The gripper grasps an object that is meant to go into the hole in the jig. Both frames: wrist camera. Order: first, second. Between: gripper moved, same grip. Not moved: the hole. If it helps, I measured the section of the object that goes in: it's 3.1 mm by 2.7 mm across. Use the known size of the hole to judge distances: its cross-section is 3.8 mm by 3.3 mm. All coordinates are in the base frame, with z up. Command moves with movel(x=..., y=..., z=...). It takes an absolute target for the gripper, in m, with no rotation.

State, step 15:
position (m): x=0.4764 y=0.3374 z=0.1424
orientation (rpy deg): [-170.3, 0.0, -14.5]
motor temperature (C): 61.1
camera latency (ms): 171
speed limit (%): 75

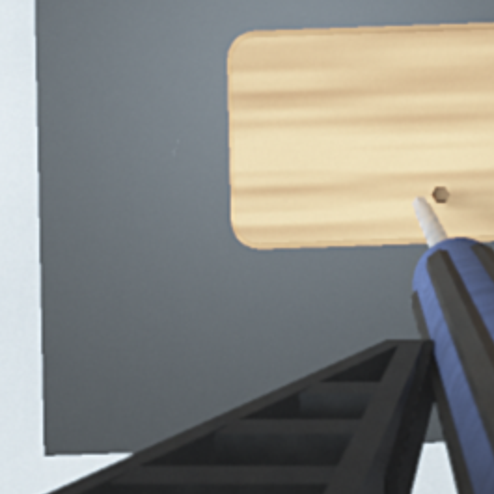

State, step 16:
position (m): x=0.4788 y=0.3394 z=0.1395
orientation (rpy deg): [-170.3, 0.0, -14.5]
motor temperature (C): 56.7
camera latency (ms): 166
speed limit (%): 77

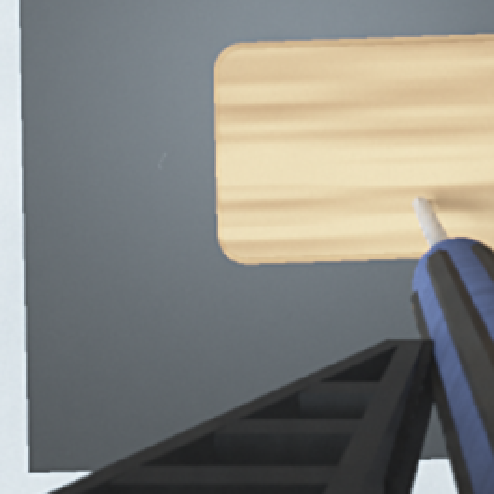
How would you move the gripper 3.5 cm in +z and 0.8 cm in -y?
movel(x=0.4788, y=0.3314, z=0.1745)
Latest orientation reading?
[-170.3, 0.0, -14.5]
